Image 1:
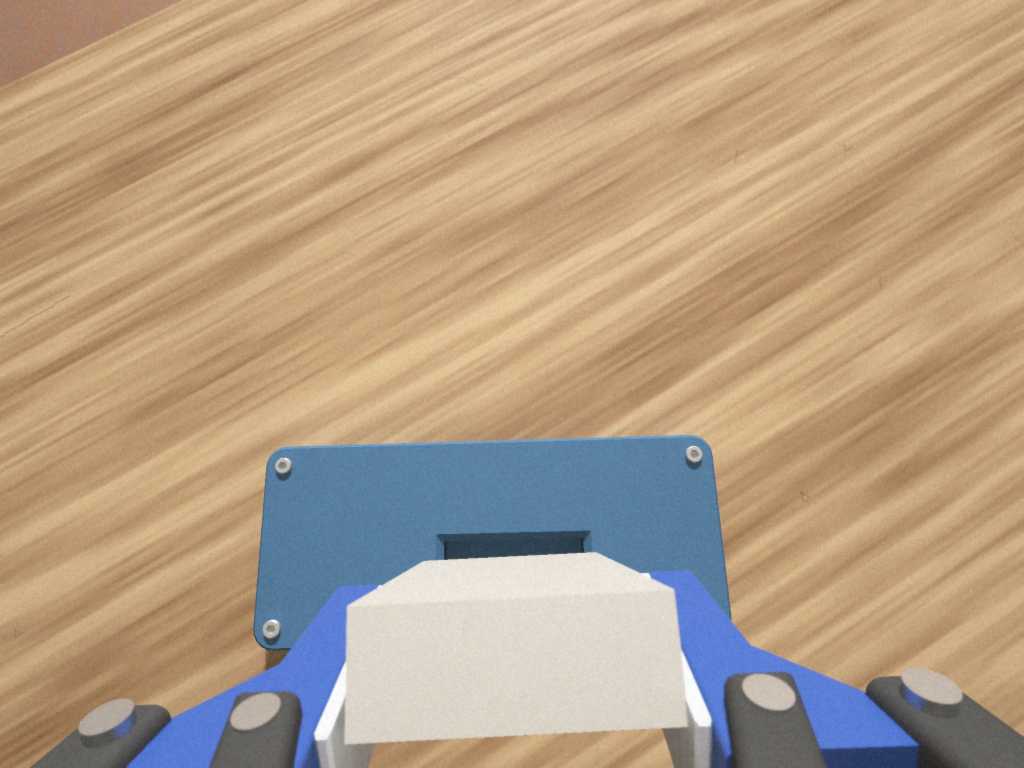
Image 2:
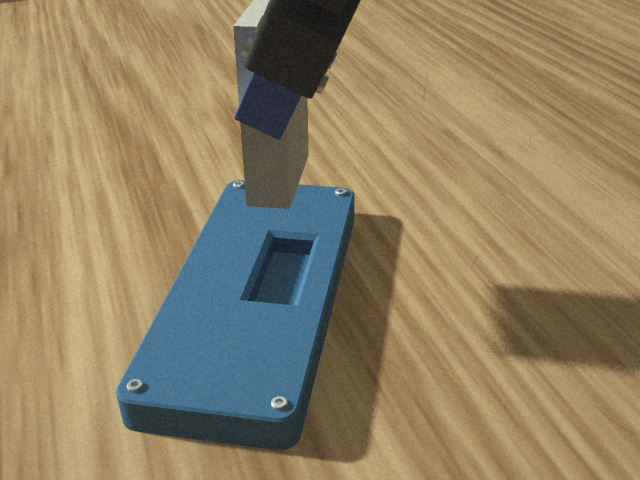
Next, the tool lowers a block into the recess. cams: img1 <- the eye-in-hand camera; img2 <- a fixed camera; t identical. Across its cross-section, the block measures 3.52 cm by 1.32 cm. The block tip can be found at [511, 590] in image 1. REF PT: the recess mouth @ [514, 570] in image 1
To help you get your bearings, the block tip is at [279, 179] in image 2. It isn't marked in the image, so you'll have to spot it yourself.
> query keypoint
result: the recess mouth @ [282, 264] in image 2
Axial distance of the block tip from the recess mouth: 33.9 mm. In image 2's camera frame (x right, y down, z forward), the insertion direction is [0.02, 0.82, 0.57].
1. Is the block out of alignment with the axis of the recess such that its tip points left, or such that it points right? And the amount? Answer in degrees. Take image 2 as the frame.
Left, 1°
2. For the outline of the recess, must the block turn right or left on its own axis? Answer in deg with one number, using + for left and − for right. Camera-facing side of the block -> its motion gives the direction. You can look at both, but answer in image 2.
1
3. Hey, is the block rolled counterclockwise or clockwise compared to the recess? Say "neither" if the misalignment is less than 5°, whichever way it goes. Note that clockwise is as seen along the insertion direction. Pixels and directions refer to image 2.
neither
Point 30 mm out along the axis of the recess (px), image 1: [511, 585]
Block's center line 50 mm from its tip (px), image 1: [513, 654]
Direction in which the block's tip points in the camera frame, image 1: [0.01, 0.24, 0.97]
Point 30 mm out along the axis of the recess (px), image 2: [277, 189]
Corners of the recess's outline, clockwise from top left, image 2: [272, 232], [313, 236], [293, 301], [247, 296]
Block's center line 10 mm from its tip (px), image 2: [278, 150]
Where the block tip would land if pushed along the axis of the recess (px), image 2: [284, 265]
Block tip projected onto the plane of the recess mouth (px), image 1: [514, 573]
